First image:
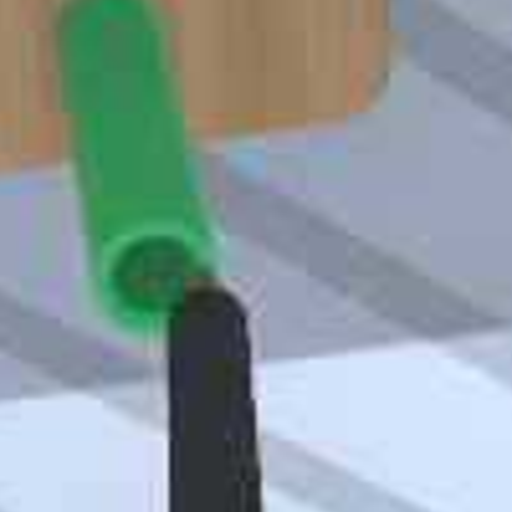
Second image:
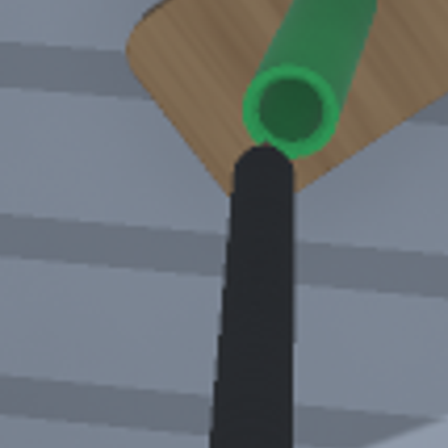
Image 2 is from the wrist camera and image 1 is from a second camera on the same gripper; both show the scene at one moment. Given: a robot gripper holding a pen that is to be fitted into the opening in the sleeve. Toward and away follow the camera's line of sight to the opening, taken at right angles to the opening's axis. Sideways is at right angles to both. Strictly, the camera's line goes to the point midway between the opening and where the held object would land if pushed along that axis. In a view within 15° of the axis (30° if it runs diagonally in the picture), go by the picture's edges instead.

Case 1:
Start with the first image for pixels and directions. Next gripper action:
Tilt the pen's back end 5 degrees to the right and 5 degrees further from the camera, pivoting on its leading end. Shift the pen 4.7 mm to the left and 0.8 mm further from the camera. Then guide it straight in.
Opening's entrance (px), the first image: (156, 279)
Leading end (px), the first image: (204, 268)
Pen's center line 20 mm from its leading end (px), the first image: (209, 368)
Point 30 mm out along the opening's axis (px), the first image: (192, 456)
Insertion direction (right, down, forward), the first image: [-0.09, -0.67, 0.74]
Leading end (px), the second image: (265, 143)
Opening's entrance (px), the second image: (290, 112)
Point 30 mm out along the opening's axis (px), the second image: (256, 192)
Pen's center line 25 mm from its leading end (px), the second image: (262, 214)
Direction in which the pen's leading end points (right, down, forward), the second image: [0.00, -0.38, 0.93]
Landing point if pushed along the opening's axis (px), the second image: (266, 140)
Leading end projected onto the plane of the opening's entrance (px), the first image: (202, 260)
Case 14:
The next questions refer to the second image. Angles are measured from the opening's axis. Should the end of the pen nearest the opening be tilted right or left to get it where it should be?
right
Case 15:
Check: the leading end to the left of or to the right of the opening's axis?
Left
